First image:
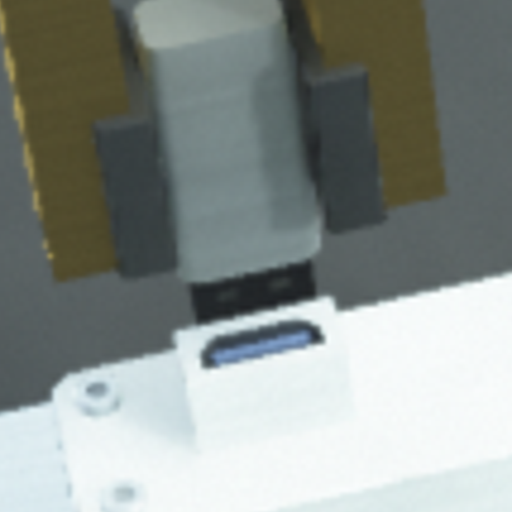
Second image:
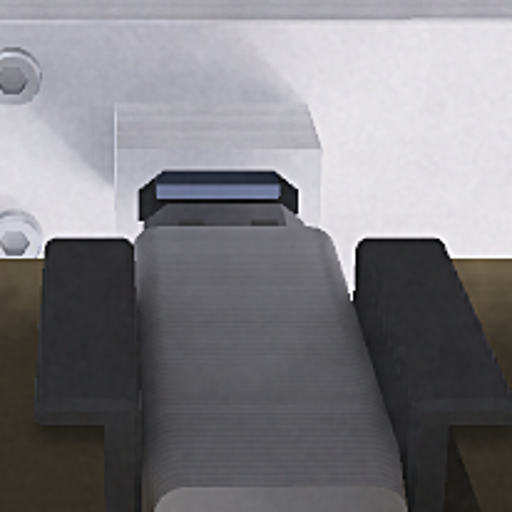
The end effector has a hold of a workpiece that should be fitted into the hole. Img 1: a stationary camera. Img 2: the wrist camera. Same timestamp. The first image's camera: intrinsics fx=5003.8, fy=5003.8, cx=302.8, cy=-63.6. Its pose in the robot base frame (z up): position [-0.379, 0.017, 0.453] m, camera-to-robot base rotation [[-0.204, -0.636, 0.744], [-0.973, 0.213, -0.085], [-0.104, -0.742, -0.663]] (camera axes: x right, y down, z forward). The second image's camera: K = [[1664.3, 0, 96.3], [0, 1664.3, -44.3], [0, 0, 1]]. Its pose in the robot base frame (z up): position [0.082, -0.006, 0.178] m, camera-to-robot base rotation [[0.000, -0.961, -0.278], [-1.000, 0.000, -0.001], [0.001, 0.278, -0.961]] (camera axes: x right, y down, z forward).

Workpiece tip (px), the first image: [253, 302]
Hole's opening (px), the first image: [260, 342]
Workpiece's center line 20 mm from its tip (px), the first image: [234, 177]
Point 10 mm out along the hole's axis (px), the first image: [250, 281]
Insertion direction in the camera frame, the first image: [0.10, 0.74, 0.66]
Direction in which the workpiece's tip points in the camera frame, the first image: [0.10, 0.74, 0.66]
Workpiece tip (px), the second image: [223, 226]
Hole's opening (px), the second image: [218, 195]
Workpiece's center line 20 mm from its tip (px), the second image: [243, 340]
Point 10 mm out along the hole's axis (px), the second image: [226, 244]
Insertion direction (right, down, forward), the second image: [0.00, -0.28, 0.96]
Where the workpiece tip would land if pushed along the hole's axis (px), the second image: [218, 194]
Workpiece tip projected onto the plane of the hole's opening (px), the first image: [260, 341]
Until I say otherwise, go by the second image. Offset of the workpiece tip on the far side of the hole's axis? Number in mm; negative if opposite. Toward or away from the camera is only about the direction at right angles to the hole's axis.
-0.1
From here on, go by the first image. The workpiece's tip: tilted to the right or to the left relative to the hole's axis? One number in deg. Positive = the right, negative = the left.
0
